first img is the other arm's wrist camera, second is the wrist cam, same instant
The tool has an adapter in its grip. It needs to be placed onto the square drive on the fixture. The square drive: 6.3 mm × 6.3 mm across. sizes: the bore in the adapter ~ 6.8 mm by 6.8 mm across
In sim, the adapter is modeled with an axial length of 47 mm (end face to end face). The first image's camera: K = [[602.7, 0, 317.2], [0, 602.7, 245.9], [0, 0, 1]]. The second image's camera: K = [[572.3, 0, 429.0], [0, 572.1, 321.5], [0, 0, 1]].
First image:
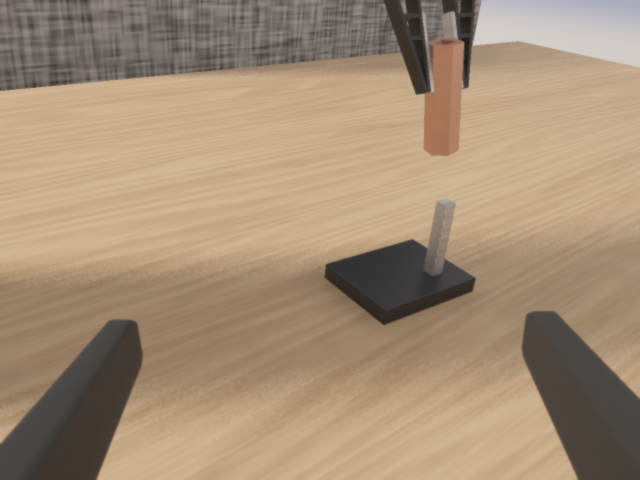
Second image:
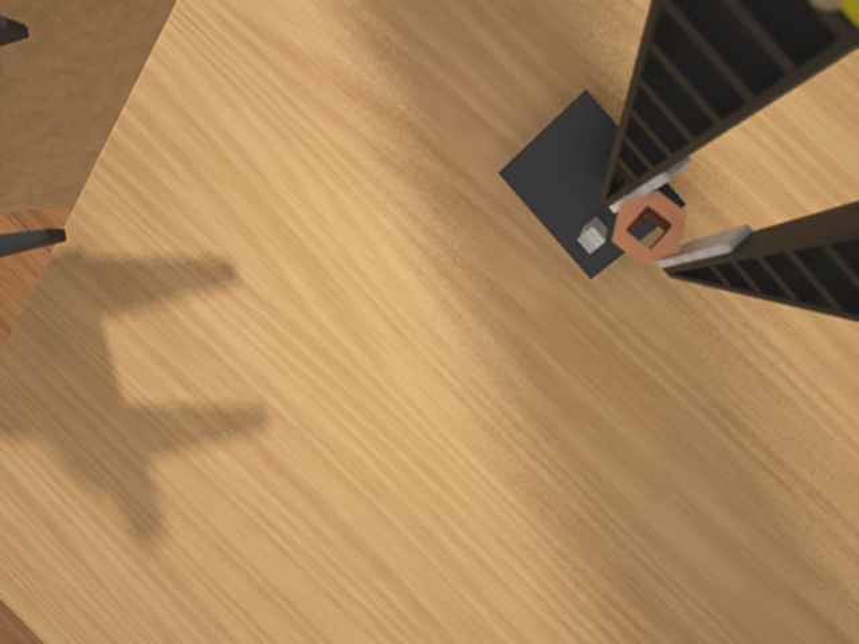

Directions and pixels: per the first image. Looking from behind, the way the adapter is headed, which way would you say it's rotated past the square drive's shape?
Counterclockwise.
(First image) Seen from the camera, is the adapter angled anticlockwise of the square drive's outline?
Yes
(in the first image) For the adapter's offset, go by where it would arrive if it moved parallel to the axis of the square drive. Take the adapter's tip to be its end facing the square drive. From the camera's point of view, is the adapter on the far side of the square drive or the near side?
The far side
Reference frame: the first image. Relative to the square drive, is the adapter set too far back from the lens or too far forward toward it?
Too far back from the lens, 15.1 mm.
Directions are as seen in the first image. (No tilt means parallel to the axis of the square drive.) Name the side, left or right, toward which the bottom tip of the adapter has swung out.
right
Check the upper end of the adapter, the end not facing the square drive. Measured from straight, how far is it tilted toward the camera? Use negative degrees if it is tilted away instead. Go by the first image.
4°
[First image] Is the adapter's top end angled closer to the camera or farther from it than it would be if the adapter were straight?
It's angled closer to the camera.
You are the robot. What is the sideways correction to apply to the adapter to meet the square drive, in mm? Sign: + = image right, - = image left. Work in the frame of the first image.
+6.6 mm
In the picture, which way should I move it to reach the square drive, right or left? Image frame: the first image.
right
